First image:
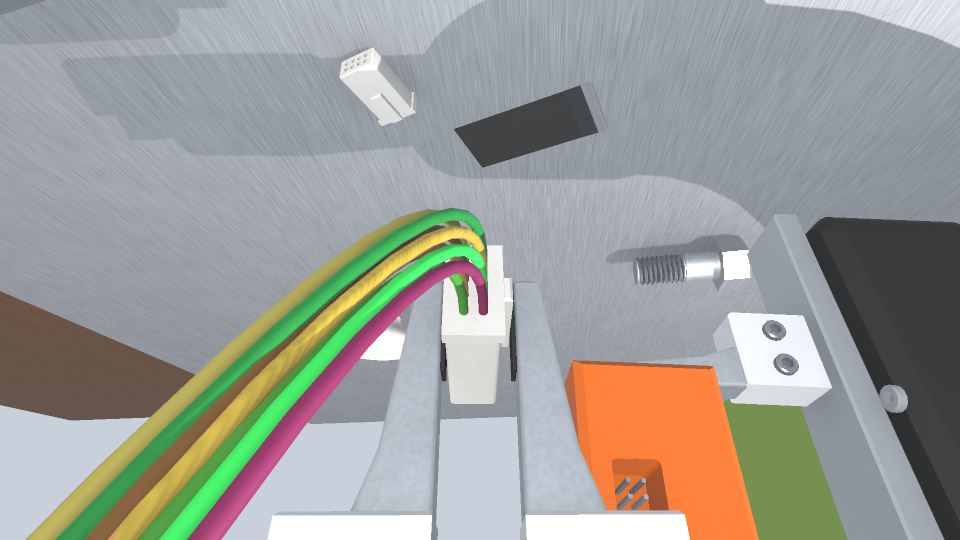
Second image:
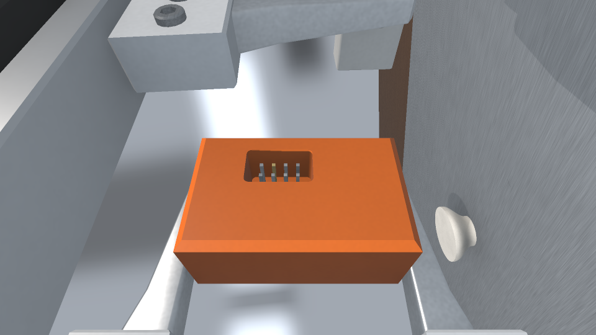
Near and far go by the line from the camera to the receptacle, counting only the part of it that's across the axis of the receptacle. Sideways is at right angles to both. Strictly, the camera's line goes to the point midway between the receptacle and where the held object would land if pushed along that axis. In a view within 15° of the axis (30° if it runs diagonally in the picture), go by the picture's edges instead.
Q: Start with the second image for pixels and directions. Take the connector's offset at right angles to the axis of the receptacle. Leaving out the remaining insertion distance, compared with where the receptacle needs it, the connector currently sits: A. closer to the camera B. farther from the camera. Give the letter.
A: B

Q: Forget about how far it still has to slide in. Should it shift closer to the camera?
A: Yes

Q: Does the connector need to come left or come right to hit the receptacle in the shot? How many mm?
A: Left, 16 mm

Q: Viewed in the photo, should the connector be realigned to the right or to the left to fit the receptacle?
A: Left

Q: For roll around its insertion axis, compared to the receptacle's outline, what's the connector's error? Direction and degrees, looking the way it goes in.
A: Counterclockwise 2.4°
